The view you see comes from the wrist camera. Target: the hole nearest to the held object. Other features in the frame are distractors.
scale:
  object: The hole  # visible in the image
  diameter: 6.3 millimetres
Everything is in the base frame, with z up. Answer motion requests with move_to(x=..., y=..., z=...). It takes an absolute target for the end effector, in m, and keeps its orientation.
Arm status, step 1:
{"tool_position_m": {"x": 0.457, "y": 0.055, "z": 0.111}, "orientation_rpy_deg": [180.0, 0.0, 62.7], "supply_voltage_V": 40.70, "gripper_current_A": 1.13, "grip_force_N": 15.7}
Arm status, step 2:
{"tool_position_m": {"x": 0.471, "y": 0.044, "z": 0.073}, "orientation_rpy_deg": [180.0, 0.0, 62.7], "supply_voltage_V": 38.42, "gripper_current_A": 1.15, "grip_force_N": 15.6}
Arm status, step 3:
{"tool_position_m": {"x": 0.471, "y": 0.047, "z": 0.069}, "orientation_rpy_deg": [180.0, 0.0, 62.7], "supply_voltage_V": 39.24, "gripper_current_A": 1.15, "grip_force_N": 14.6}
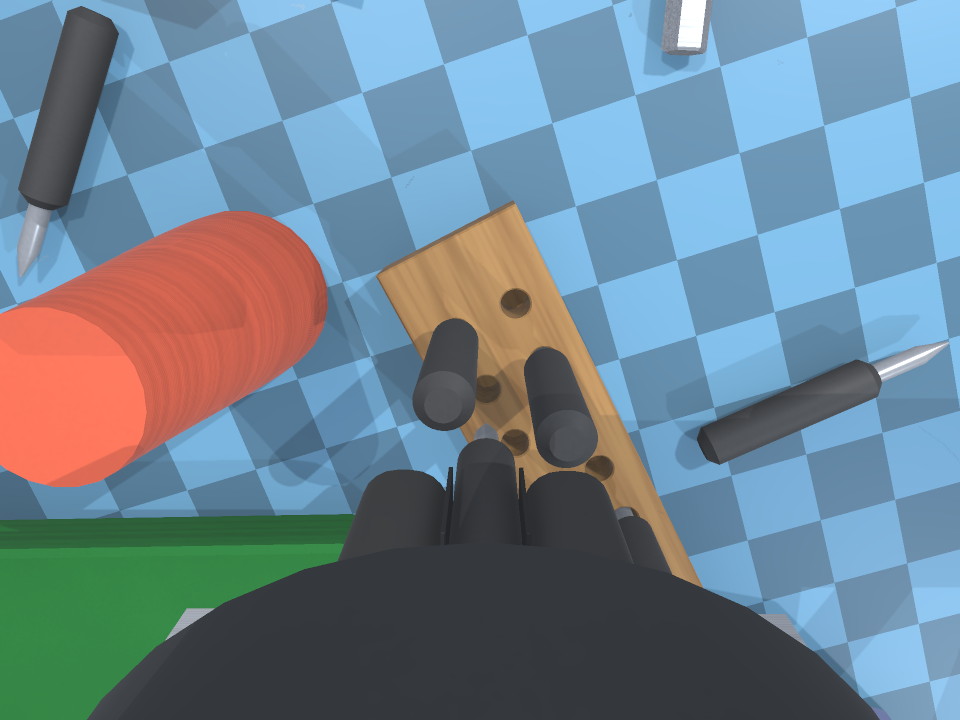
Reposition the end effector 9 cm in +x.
move_to(x=0.561, y=0.047, z=0.069)
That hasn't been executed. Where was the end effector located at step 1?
{"x": 0.457, "y": 0.055, "z": 0.111}
